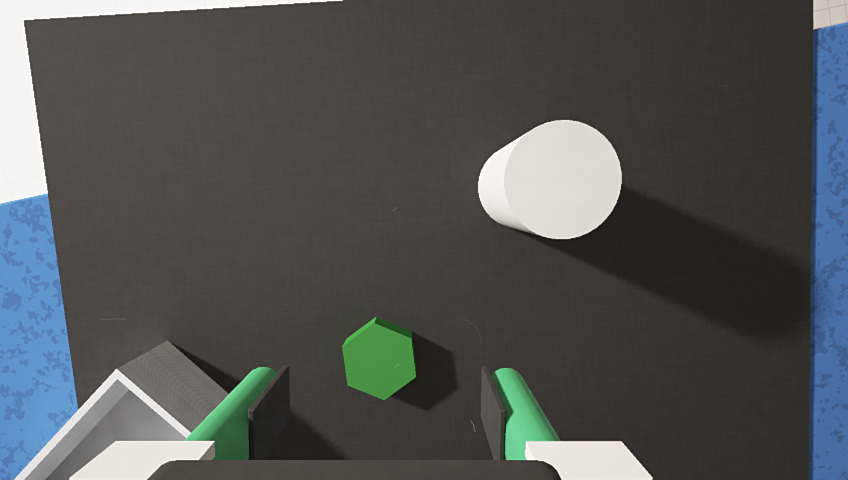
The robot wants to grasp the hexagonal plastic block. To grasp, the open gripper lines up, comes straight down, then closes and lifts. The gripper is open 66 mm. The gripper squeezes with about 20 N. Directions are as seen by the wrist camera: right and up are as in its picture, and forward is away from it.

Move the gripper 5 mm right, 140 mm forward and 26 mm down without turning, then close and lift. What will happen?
A finger hits the hexagonal plastic block on the way in.
